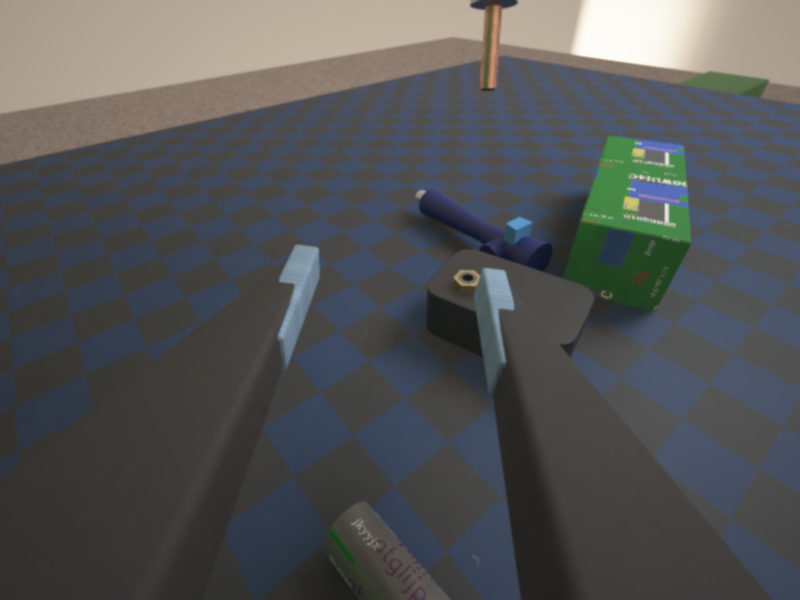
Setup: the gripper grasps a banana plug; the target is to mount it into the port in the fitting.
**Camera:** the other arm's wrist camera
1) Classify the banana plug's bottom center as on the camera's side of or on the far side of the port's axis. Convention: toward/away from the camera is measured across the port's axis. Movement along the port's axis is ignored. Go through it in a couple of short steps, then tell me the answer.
Bottom at x=487, y=91, port at x=467, y=277
Gap along the axis ≈ 63.6 mm
Pushed straight in, it lands at x=467, y=285
Its miss has a component of 8.2 px towards the camera
Scale that way ≈ 1.72 px/mm
Offset = 8.2 / 1.72 = 4.8 mm
=> camera's side
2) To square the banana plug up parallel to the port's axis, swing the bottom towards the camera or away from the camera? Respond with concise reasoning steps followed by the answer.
If it were straight, the banana plug would be seen about 77° from end-on
It's seen about 93° from end-on
Its top leans 93 - 77 = 16° away from the camera, so its bottom points towards the camera
=> away
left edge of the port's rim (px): x=461, y=277
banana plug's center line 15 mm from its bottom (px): x=492, y=19
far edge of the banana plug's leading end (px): x=487, y=91
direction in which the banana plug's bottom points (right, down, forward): [0.01, 0.91, 0.42]
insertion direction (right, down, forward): [0.03, 0.76, 0.65]
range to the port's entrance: 14.7 cm
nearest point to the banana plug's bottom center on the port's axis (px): x=488, y=86
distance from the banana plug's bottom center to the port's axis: 4.8 mm
